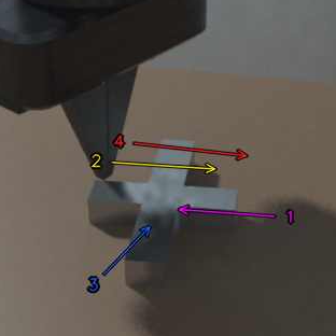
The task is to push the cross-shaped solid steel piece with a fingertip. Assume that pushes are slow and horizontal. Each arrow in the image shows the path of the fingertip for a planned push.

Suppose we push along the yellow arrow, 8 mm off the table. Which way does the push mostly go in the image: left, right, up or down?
right

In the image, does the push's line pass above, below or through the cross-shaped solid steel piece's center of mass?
Above it

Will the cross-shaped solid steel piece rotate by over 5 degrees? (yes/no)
yes
